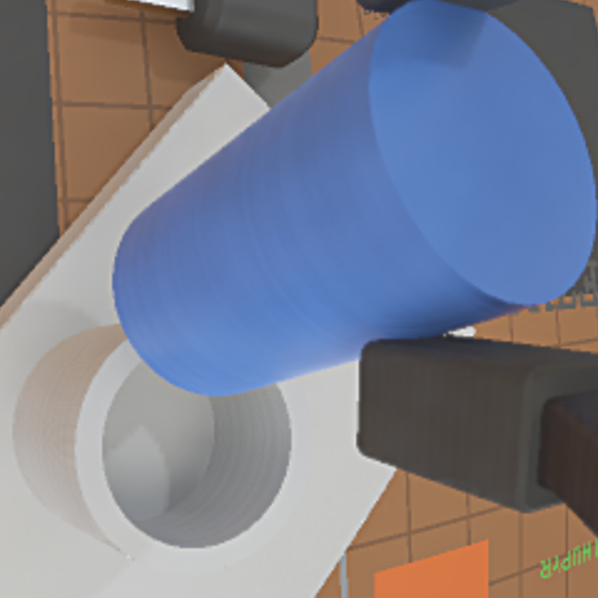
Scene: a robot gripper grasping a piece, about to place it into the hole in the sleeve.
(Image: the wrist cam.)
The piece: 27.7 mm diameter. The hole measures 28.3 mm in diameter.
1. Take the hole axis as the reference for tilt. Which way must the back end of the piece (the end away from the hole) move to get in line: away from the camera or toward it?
Toward it

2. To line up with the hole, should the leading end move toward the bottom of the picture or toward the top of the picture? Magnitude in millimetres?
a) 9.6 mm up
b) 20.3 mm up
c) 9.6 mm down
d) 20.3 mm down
d

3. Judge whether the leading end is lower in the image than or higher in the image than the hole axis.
Higher

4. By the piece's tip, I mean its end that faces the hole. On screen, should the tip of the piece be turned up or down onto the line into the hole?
up

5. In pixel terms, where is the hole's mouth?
(201, 444)

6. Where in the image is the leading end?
(210, 291)

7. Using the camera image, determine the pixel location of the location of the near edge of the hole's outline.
(101, 449)

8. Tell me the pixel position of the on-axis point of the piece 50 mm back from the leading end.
(486, 148)

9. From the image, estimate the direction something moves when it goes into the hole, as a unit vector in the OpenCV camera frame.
[-0.34, 0.14, 0.93]

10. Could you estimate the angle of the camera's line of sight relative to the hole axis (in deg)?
27 degrees

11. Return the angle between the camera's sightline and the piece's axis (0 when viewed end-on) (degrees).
32 degrees

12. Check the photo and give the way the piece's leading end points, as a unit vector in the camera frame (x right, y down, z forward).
[-0.37, 0.28, 0.89]

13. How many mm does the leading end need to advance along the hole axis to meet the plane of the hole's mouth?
2.7 mm

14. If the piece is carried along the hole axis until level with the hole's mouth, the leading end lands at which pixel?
(200, 293)

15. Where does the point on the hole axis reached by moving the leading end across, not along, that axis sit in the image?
(211, 446)
